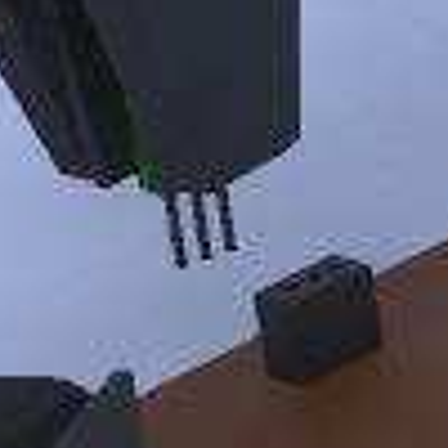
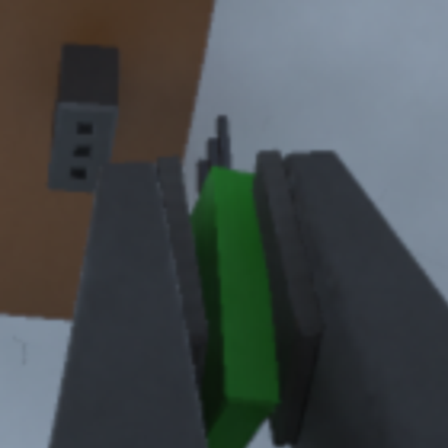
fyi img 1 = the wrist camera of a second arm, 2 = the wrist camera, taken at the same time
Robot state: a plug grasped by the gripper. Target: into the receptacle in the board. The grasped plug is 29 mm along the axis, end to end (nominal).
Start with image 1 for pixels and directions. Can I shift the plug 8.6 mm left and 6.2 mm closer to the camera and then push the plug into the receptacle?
Not yet. That move goes the wrong way. Turn the plug 9° counterclockwise, as seen from its back end. Shift the plug 8.6 mm right and 6.2 mm closer to the camera. Then push it straight in.

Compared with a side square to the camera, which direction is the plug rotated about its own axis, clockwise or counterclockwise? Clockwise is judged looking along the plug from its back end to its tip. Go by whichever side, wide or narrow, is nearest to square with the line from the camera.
counterclockwise

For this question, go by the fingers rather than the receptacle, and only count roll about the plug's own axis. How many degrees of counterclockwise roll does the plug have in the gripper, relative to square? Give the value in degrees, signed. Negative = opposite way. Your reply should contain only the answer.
-14
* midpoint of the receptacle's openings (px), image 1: (311, 277)
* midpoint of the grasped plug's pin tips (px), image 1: (206, 258)
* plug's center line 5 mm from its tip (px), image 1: (197, 207)
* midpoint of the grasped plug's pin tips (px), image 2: (211, 140)
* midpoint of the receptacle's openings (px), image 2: (82, 152)
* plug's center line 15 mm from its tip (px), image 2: (221, 279)
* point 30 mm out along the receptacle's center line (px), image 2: (64, 446)
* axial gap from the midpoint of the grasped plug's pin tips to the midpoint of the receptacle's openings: 0.7 mm
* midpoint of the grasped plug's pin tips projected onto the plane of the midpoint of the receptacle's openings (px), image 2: (211, 135)
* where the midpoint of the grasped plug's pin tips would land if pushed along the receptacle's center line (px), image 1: (208, 265)

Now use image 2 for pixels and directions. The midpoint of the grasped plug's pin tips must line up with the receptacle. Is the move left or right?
left

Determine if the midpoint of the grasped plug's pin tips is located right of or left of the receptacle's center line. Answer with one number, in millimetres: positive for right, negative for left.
10.5
